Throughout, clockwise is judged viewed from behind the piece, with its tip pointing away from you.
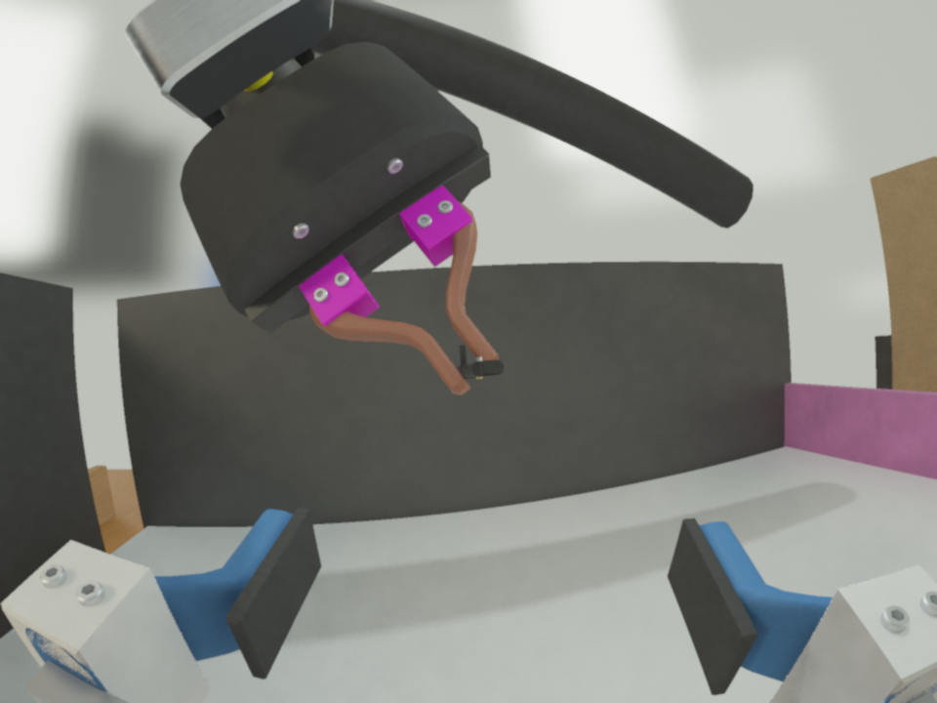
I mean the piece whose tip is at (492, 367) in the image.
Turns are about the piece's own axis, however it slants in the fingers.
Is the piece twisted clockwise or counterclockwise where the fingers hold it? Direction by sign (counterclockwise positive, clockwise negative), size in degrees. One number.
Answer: 32
